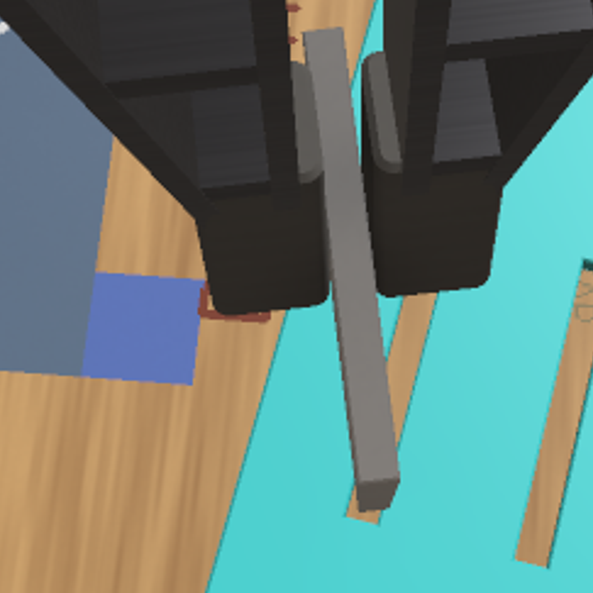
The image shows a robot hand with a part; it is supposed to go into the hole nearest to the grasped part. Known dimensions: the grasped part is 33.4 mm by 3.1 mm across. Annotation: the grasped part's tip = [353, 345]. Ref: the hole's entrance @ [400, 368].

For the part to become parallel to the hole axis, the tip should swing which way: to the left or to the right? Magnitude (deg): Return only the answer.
Right, 0.4°
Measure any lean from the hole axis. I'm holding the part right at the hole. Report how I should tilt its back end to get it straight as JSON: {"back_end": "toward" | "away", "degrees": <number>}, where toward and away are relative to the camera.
{"back_end": "away", "degrees": 10.0}
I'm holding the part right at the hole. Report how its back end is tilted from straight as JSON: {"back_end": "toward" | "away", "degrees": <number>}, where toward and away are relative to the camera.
{"back_end": "toward", "degrees": 10.0}
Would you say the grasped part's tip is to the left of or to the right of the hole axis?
Left
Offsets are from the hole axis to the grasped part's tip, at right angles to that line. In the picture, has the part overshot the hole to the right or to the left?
It has overshot to the left.
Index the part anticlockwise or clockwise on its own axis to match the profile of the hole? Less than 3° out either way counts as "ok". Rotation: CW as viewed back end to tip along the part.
Clockwise
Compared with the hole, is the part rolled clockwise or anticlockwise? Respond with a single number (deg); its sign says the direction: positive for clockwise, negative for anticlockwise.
-21.5
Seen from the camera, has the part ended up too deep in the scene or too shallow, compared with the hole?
Too shallow
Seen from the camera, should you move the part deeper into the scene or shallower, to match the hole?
Deeper
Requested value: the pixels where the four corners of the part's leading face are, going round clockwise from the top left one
[318, 187], [347, 183], [389, 509], [358, 512]
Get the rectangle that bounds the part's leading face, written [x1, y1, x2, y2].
[318, 183, 389, 512]
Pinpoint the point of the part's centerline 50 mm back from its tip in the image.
[350, 251]
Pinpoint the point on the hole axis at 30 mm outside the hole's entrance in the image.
[406, 271]
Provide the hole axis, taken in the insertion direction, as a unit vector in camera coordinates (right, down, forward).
[0.02, 0.32, 0.95]
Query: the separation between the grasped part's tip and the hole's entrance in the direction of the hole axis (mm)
10.0 mm
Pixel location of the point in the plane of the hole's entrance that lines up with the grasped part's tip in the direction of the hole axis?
[353, 374]
